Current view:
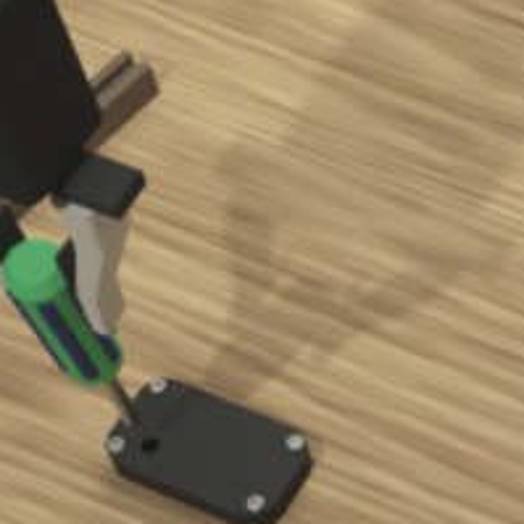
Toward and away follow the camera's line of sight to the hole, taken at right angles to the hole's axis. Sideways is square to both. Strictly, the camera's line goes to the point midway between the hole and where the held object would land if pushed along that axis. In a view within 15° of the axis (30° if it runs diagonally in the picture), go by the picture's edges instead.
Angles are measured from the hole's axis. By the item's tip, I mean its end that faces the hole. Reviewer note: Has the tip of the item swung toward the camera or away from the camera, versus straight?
The tip has swung 12° away from the camera.
